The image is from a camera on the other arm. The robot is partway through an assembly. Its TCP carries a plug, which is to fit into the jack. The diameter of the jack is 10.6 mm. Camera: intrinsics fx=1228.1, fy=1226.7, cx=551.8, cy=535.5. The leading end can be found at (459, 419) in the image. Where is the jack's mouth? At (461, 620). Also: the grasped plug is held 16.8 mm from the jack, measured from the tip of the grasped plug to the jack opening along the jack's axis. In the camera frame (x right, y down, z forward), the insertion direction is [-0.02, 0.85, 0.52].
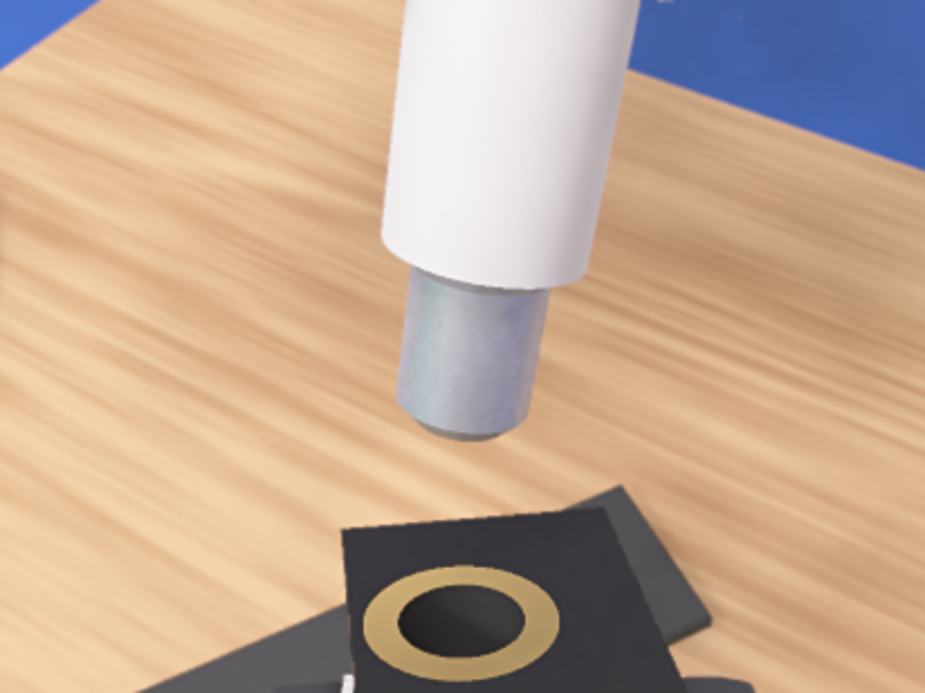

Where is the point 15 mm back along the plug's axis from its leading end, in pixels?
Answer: (487, 235)
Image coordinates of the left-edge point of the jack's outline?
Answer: (397, 621)
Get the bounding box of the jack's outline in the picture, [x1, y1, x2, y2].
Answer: [397, 584, 525, 659]
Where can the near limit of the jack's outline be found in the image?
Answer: (462, 658)
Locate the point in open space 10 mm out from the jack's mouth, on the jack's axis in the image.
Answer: (459, 516)
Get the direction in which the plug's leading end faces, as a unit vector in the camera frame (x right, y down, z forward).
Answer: [-0.17, 0.84, 0.52]
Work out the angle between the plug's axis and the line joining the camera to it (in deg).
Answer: 63
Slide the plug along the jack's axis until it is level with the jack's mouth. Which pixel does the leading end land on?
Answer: (463, 597)
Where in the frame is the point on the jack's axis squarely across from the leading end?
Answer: (457, 439)
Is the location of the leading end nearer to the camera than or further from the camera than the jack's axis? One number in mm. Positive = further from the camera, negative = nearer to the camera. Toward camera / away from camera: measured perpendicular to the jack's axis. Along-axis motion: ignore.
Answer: 3
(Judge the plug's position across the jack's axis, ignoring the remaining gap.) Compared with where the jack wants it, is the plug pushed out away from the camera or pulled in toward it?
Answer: Pushed out
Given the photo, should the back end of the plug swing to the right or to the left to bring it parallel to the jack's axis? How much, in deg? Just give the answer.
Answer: 9° left
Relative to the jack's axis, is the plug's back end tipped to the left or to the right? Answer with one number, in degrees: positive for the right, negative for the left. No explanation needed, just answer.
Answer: 9
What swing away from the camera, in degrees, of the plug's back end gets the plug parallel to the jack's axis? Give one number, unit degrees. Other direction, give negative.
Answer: 1
